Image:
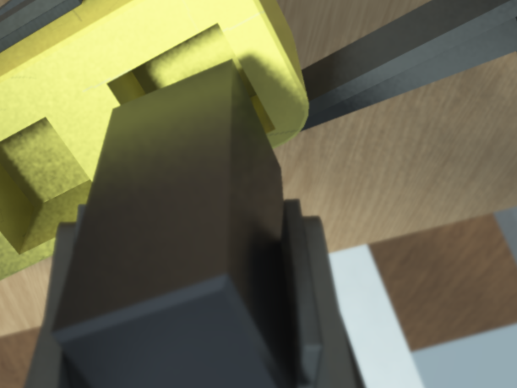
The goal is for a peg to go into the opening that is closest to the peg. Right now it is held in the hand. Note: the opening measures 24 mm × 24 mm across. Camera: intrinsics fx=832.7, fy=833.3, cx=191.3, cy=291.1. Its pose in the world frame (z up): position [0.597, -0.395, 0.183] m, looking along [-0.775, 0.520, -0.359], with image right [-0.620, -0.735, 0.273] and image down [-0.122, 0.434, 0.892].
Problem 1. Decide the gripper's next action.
Turn the peg 5° counterclockwise, as seen from its tail end. Move the peg 1.4 mm left and 2.4 mm towards the camera. Then slide it straight in.
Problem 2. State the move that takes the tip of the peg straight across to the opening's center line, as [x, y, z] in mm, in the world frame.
[2.2, -0.6, -1.6]
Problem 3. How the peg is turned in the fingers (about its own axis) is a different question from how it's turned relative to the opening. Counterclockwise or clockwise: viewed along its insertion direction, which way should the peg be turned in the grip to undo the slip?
It should be turned clockwise in the grip.
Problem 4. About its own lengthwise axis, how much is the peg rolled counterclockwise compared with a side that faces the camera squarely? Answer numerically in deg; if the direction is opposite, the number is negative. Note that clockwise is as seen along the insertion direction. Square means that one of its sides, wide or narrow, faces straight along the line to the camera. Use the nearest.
29
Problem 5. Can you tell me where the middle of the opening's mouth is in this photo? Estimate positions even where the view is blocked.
x=192, y=106
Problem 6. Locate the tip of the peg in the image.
x=198, y=136
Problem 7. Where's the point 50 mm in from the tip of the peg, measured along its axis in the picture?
x=184, y=304
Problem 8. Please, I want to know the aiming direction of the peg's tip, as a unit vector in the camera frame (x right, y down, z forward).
[0.05, -0.61, 0.79]
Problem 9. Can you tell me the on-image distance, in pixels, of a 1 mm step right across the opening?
5.2
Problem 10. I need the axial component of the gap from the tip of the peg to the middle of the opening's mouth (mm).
7.7 mm
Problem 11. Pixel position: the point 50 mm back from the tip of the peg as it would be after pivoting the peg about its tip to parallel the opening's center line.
x=195, y=299
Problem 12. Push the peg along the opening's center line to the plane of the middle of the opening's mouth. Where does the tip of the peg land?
x=199, y=118
